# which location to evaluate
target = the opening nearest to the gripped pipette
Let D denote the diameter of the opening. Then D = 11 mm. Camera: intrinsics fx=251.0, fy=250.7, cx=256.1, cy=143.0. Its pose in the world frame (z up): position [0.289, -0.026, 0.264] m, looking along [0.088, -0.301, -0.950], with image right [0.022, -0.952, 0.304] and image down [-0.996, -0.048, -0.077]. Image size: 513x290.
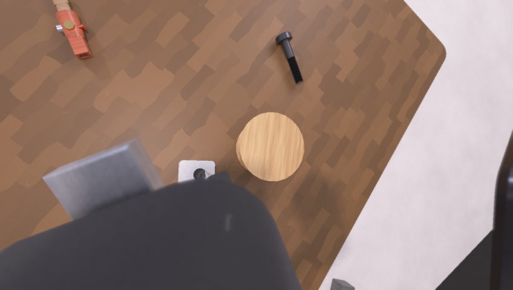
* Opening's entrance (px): [199, 174]
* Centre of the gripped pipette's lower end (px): [206, 172]
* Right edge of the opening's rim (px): [206, 174]
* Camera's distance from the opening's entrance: 21.7 cm
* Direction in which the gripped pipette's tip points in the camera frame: [-0.40, -0.16, 0.90]
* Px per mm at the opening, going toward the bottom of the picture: 1.2
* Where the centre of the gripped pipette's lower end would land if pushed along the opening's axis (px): [202, 171]
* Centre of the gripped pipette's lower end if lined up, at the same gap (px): [203, 176]

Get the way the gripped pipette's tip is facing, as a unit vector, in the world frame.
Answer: [0.23, 0.12, -0.97]

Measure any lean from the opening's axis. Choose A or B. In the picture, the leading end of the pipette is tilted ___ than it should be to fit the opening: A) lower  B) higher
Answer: B

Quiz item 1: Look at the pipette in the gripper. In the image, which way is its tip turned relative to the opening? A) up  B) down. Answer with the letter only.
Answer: A

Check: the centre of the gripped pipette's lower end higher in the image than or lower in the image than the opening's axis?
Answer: Higher

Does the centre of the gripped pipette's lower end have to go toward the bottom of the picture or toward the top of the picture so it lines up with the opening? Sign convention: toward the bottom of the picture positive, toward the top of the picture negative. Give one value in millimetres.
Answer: 3
